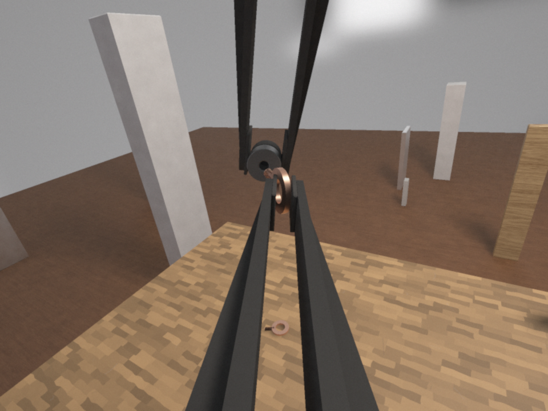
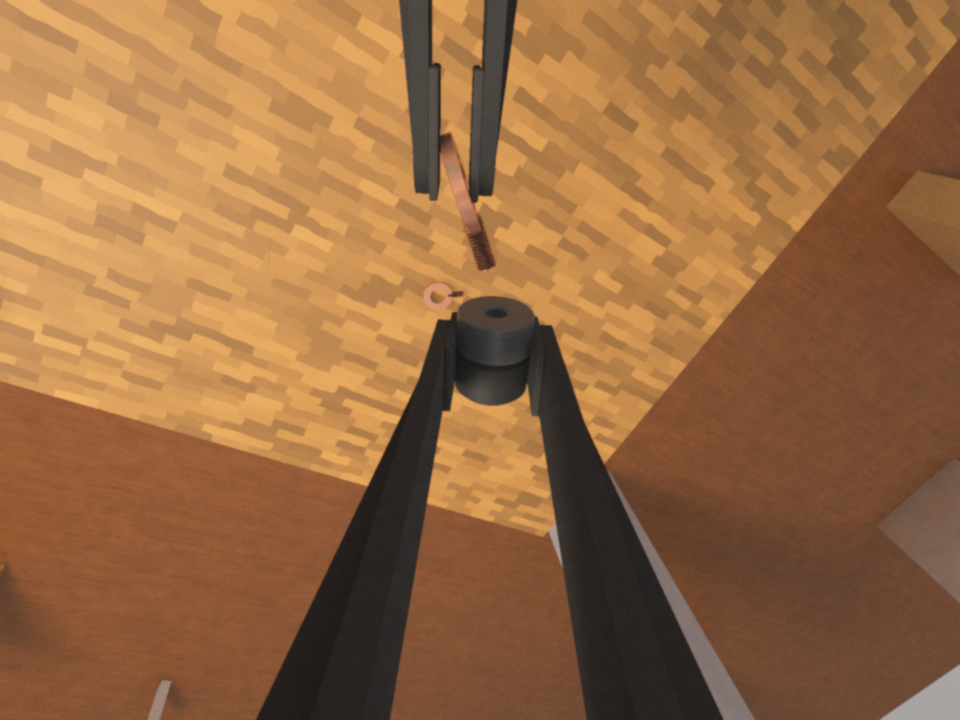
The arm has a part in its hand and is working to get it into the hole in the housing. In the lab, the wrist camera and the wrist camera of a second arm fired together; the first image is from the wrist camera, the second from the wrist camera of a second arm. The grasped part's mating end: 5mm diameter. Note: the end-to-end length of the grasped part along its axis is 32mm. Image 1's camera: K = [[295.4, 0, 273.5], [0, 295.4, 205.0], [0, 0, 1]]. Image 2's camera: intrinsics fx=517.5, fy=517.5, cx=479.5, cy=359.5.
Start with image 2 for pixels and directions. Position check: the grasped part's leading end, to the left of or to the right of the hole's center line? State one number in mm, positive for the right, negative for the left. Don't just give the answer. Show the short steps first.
Leading end at [487, 268], hole at [496, 311]
Gap along the axis ≈ 11.9 mm
Pushed straight in, it lands at [484, 311]
Its miss has a component of 11.6 px to the left
Scale that way ≈ 3.9 px/mm
Offset = 11.6 / 3.9 = 3.0 mm
Answer: -3.0

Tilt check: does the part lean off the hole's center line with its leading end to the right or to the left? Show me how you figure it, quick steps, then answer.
Leading end at [487, 268]
30 mm back along its center line: [446, 141]
If it were straight, that would be at [496, 135]
The difference has a component of 50.0 px to the left
At about 4.6 px/mm, that's 50.0 / 4.6 = 10.9 mm
Its back end leans asin(10.9 / 30) = 21° that way, so its leading end points to the right
Answer: right

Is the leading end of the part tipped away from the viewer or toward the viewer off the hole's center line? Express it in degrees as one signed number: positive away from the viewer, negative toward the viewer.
-6
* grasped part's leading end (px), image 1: [268, 172]
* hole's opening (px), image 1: [263, 166]
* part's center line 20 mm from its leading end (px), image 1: [280, 190]
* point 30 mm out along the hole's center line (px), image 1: [259, 184]
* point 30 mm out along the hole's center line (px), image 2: [505, 192]
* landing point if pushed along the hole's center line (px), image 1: [269, 165]

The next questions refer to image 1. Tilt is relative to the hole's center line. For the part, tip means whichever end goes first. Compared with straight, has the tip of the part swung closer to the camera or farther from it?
closer

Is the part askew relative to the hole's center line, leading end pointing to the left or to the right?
left
